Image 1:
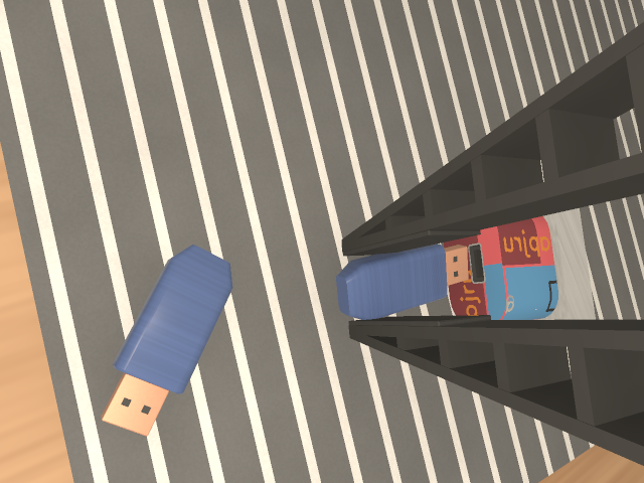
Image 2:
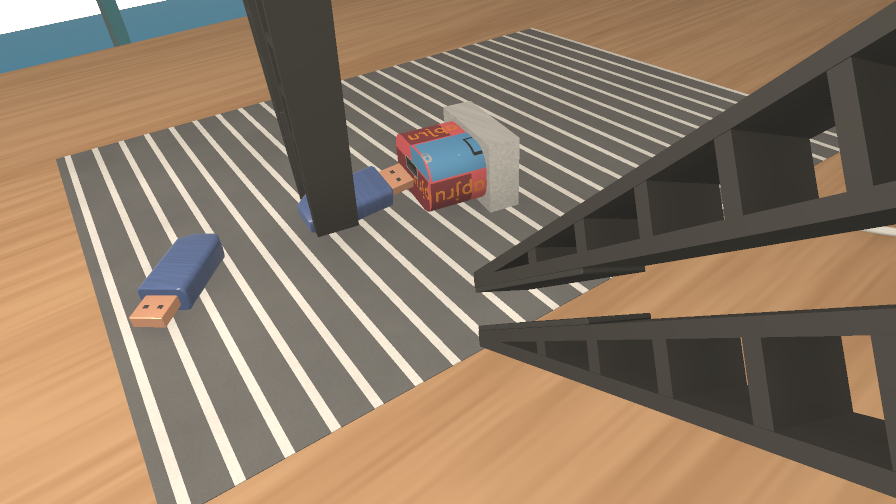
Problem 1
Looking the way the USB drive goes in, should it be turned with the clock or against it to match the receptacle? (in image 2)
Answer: Against it
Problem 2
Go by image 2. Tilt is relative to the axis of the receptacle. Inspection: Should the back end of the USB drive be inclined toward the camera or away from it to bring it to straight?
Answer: The back end should be inclined 7° away from the camera.
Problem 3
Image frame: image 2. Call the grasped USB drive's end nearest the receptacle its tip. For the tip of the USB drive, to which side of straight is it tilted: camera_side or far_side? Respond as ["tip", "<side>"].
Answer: ["tip", "far_side"]
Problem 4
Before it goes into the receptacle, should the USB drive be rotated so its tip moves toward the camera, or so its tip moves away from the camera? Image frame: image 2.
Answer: It should be rotated so its tip moves toward the camera.
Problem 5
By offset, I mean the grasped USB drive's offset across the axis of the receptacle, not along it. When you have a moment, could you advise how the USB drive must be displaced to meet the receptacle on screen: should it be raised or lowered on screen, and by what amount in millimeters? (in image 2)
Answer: Raised, 2.7 mm
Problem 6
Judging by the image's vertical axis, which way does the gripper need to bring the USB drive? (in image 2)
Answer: Up
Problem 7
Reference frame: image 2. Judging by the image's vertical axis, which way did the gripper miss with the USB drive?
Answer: Down
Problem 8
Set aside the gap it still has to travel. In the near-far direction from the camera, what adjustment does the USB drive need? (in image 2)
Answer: Move it nearer the camera.
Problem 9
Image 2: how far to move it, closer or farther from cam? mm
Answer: closer, 2.7 mm
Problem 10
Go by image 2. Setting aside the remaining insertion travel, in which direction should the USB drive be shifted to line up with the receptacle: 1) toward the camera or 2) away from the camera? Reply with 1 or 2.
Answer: 1
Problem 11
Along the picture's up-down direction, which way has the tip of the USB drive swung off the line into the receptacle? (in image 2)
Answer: Upward
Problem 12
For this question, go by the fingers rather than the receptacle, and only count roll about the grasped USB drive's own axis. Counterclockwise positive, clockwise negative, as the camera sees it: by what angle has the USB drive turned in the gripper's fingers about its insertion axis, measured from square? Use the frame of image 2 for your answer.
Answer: -17°
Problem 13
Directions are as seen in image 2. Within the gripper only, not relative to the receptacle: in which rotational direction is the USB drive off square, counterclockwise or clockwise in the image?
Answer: Clockwise
